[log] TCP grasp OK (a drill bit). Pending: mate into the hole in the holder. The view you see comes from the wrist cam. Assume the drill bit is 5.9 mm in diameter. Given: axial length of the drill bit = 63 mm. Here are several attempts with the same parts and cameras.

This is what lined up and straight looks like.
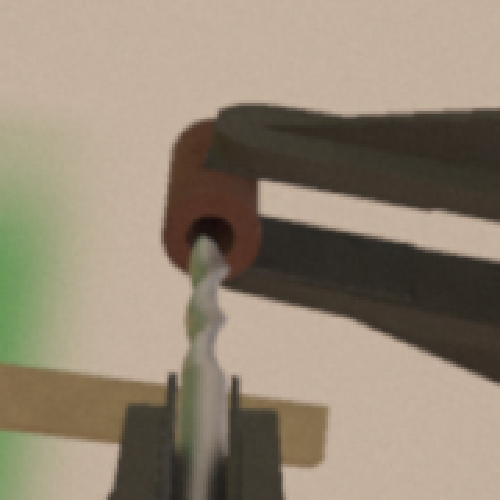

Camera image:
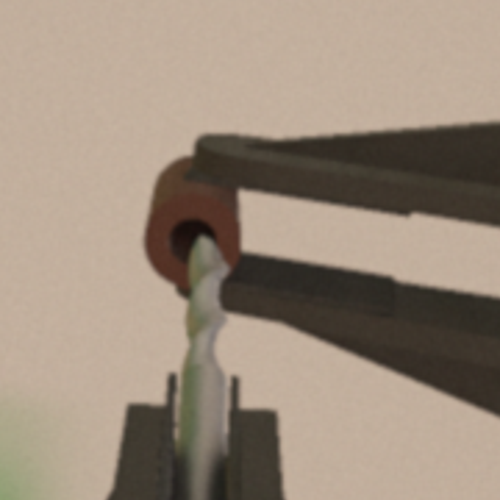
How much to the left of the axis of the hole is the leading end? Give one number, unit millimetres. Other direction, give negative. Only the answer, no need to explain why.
-3
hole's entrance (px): [192, 241]
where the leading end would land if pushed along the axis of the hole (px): [210, 241]
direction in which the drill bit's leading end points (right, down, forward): [0.00, -0.43, 0.90]

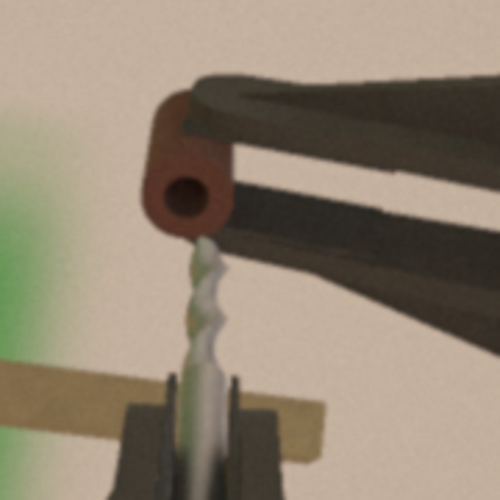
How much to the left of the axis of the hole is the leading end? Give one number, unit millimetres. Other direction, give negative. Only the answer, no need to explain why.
-4
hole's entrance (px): [186, 197]
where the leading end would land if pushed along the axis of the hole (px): [212, 198]
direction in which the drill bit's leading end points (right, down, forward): [0.00, -0.43, 0.90]
